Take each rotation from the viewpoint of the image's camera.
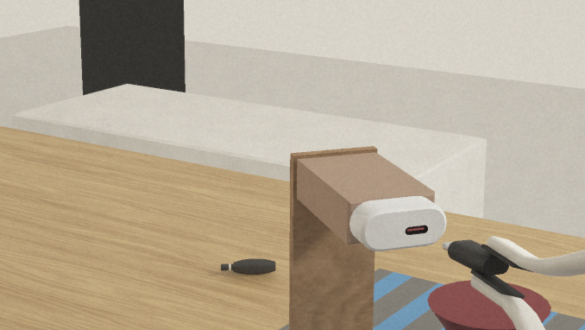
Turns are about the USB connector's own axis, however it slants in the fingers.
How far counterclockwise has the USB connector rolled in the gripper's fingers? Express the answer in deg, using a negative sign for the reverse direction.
20.7
